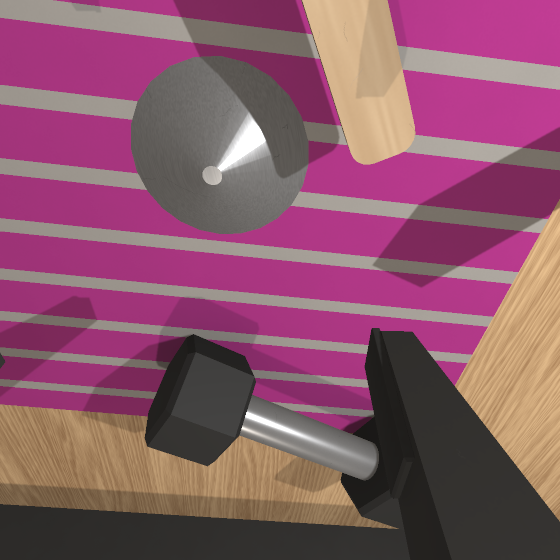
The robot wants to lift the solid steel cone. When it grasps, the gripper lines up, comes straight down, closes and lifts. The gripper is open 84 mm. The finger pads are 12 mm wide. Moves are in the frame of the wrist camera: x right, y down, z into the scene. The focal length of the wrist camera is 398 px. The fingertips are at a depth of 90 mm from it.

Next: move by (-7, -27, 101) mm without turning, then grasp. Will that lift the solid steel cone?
No

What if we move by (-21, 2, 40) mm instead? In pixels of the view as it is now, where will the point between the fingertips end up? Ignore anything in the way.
(147, 330)

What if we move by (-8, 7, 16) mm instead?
(167, 362)
